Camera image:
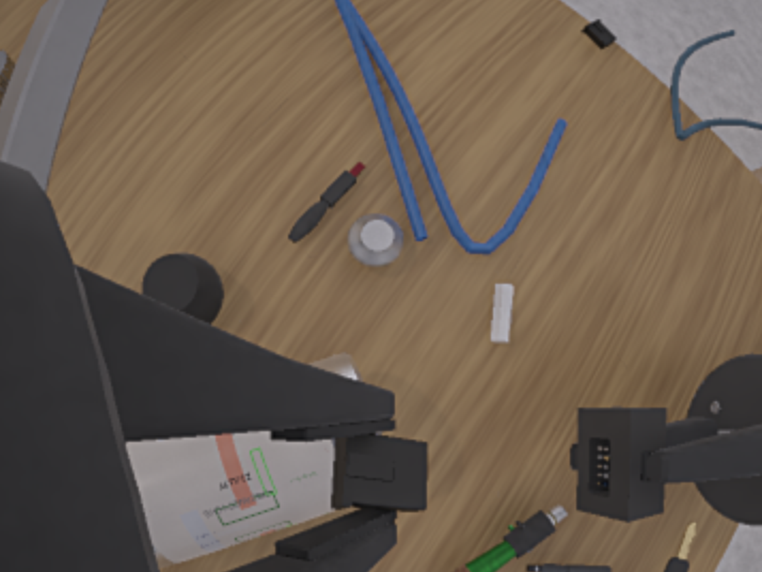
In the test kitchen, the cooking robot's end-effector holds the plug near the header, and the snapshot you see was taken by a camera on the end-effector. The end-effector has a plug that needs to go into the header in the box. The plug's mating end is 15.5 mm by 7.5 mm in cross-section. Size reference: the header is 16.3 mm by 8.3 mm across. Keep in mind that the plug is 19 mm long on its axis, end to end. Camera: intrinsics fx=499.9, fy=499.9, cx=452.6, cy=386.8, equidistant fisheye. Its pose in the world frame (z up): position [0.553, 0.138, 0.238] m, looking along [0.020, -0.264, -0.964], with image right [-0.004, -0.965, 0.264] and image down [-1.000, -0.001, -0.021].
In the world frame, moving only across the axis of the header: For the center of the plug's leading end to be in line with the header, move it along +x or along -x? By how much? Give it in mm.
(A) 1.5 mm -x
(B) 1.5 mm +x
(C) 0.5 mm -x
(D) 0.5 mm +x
A
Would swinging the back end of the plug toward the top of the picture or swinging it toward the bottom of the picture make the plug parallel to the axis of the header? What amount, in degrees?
10 degrees down
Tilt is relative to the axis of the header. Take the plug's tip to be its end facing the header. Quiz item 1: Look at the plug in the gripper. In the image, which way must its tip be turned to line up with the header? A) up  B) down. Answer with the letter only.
A
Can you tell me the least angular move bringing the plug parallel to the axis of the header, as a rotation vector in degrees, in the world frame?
[0, -3, 10]
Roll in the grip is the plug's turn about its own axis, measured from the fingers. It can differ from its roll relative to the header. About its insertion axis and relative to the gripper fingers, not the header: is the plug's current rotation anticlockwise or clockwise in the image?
anticlockwise
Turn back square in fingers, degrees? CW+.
+16°
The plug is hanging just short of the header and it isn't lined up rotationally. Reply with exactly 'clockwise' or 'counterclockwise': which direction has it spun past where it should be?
counterclockwise
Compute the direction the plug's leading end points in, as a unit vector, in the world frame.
[-0.18, -0.95, -0.24]
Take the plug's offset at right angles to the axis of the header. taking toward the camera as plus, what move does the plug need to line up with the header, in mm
+3.9 mm
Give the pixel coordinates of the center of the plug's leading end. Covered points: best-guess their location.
x=420, y=477
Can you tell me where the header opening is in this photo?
x=599, y=467
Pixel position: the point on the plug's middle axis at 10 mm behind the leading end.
x=379, y=472
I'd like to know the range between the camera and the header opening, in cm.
14.1 cm
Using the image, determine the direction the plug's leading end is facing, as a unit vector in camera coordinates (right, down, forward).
[0.86, 0.19, 0.48]
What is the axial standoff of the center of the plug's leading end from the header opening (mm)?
52.7
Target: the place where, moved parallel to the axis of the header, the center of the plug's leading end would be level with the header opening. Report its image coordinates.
x=588, y=460
